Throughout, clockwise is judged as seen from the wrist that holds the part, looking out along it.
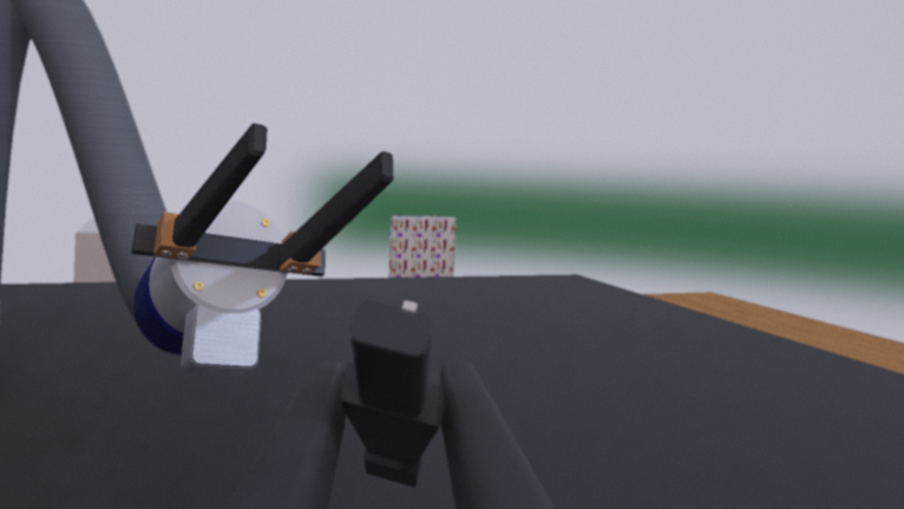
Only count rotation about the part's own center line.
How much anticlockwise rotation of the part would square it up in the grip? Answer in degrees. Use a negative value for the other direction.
15.0
